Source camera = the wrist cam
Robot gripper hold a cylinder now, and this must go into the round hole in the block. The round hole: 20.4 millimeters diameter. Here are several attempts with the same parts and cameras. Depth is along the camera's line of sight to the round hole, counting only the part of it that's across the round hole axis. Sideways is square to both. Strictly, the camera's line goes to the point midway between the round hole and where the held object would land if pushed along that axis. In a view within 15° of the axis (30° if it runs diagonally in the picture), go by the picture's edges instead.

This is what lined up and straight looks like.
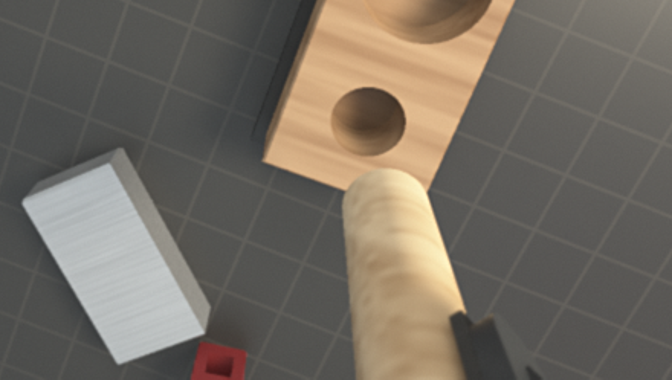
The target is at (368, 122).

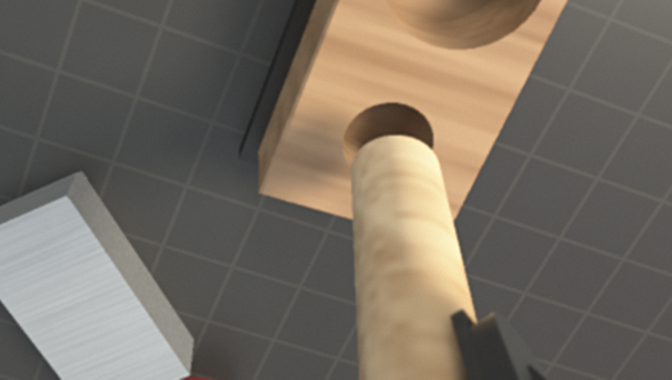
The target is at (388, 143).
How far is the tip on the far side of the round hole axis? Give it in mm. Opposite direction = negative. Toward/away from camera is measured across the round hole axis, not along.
-2.3
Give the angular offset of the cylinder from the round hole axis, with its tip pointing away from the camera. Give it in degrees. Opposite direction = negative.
-3.3

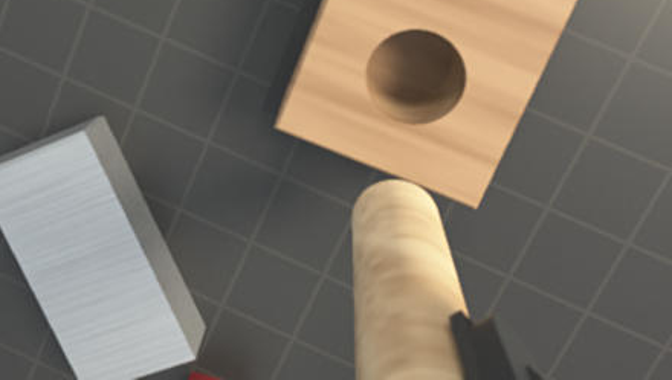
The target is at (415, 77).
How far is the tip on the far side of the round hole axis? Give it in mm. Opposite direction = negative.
27.4
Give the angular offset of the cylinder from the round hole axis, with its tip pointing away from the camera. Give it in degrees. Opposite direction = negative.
0.0

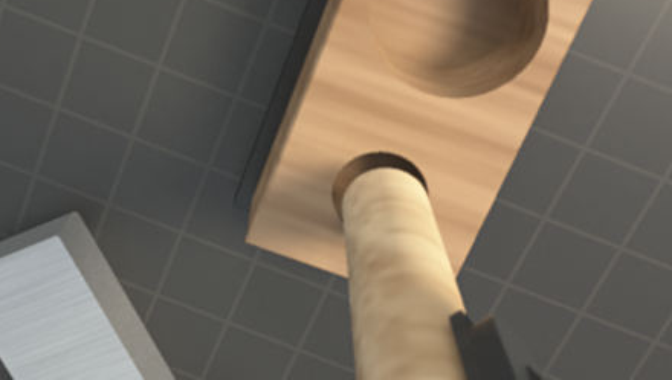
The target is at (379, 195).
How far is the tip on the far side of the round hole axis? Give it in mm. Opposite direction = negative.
0.3
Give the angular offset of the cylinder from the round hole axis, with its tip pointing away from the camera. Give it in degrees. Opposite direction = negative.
0.2

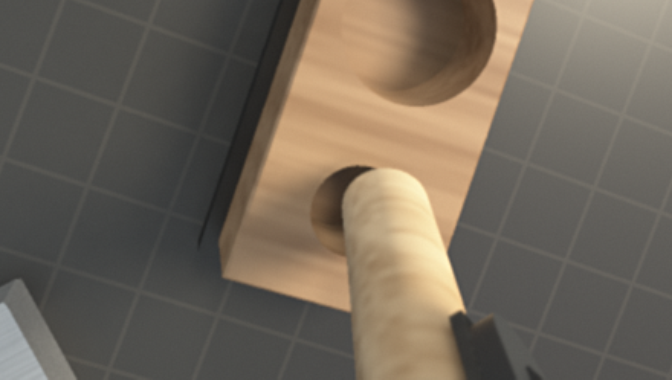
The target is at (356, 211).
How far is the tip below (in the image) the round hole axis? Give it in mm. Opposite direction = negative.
-3.5
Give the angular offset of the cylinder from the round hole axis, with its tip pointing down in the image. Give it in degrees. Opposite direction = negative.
-9.7

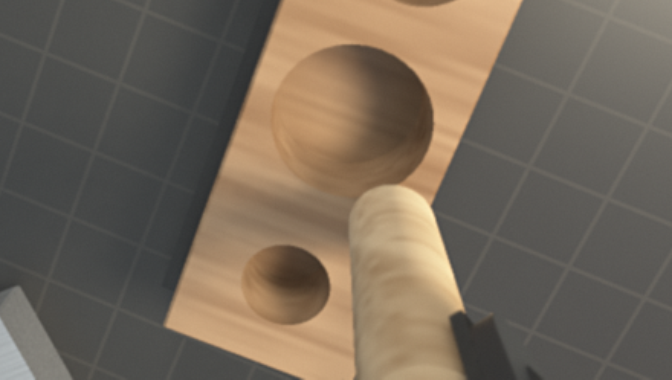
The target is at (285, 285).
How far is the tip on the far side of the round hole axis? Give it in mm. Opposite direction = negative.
-19.0
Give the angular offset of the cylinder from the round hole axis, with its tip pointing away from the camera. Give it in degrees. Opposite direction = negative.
3.0

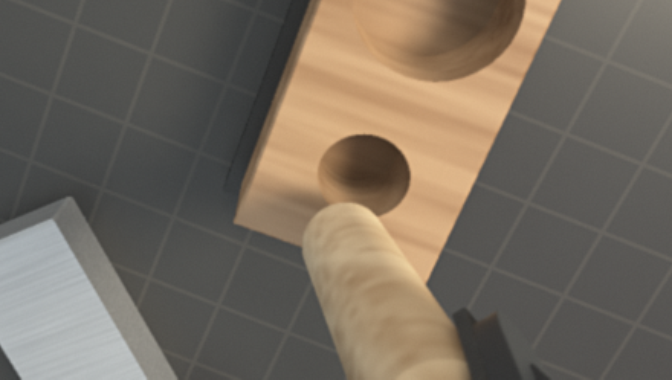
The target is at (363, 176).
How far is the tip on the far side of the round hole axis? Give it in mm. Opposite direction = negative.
9.7
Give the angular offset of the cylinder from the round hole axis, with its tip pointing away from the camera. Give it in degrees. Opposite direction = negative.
8.8
